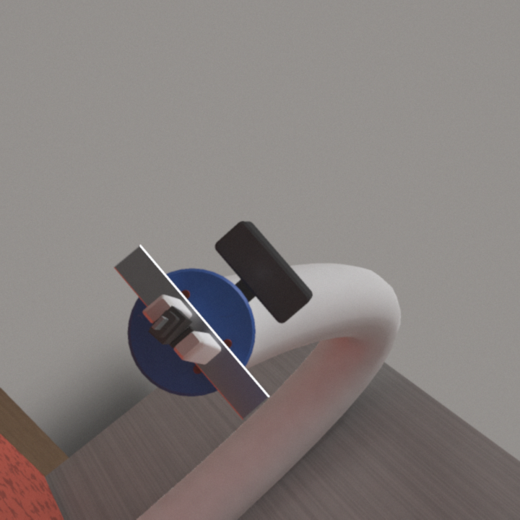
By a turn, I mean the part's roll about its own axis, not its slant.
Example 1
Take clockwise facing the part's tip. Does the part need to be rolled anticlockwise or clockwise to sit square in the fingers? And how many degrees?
Clockwise, 7°
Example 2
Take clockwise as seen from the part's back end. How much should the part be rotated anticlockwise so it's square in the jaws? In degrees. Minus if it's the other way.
7
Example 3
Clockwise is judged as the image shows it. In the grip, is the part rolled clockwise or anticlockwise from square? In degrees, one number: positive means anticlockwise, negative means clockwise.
7
